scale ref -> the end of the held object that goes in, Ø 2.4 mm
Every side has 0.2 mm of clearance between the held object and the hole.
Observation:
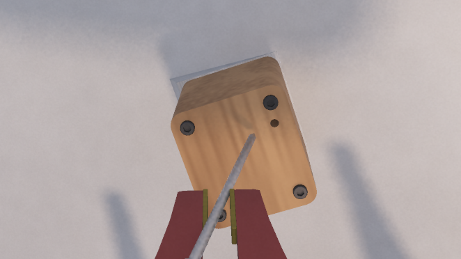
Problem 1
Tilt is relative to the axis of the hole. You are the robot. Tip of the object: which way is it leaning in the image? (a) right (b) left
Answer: a
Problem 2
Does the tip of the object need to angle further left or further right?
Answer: Further left
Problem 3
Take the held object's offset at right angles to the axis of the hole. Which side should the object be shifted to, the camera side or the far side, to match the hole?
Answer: The camera side, 2.1 mm.
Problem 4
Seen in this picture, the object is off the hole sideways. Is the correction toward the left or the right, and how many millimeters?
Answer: Toward the right, 7.0 mm
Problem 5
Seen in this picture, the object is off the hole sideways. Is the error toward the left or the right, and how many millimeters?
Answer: Toward the left, 7.0 mm
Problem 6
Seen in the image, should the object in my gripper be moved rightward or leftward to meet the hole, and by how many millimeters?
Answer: Rightward, 7.0 mm
